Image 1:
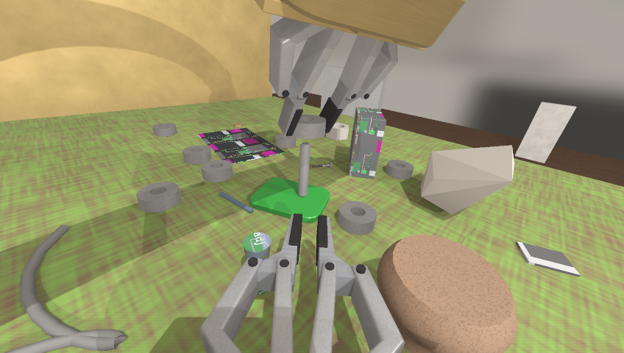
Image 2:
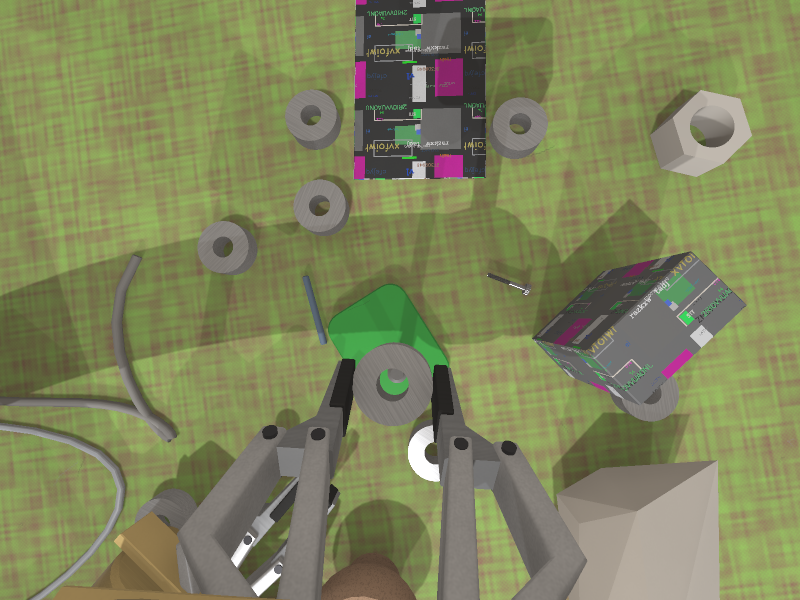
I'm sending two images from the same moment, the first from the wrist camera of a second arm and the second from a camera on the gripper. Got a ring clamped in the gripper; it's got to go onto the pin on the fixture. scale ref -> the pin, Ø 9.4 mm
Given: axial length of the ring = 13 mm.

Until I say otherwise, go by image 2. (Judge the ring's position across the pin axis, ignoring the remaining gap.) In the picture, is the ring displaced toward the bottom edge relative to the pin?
Yes
